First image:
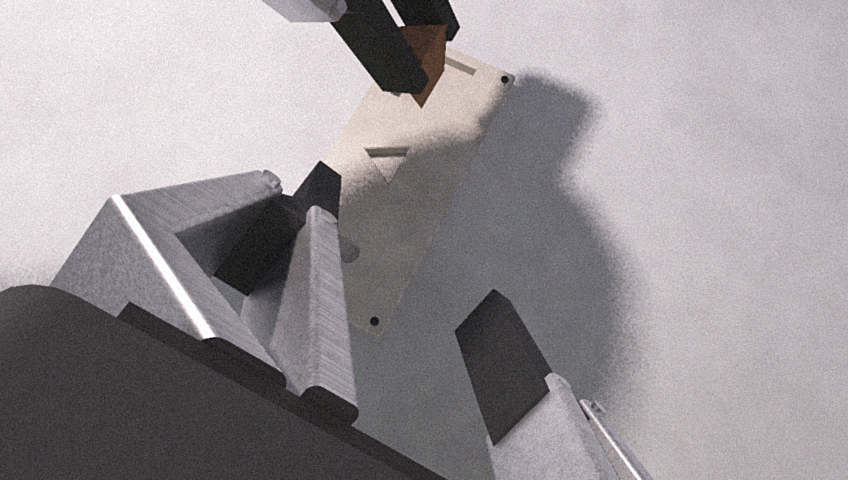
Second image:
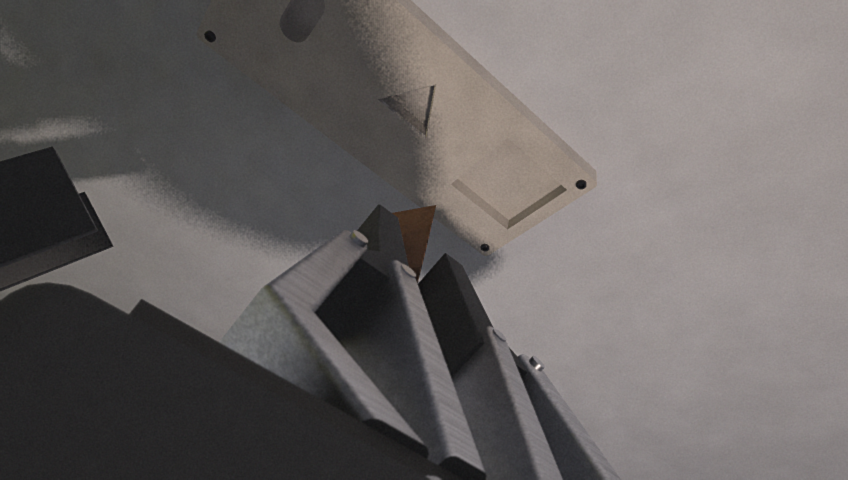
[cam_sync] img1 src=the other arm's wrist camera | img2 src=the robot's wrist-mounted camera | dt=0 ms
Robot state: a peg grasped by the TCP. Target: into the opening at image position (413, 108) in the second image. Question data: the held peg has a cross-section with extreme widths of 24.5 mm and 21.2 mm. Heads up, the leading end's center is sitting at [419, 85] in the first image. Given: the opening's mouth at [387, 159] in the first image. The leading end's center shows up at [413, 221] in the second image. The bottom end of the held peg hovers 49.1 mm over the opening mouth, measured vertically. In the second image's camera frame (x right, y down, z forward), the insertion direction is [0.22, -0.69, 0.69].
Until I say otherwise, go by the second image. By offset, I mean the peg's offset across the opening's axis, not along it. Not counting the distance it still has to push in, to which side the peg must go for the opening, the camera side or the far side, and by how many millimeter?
To the camera side, 15.5 mm.

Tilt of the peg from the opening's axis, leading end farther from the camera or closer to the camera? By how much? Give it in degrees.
farther, 1°

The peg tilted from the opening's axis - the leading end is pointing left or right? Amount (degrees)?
left, 2°

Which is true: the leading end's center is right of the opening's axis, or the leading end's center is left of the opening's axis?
right

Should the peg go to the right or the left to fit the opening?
It should go to the left.
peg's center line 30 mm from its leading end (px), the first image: [420, 43]
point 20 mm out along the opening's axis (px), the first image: [386, 142]
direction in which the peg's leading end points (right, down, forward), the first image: [-0.01, 0.34, 0.94]
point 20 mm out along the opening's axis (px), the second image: [401, 133]
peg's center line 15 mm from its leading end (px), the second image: [406, 248]
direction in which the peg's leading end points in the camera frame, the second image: [0.18, -0.69, 0.70]
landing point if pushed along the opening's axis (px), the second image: [438, 150]
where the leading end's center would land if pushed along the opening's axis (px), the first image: [418, 135]
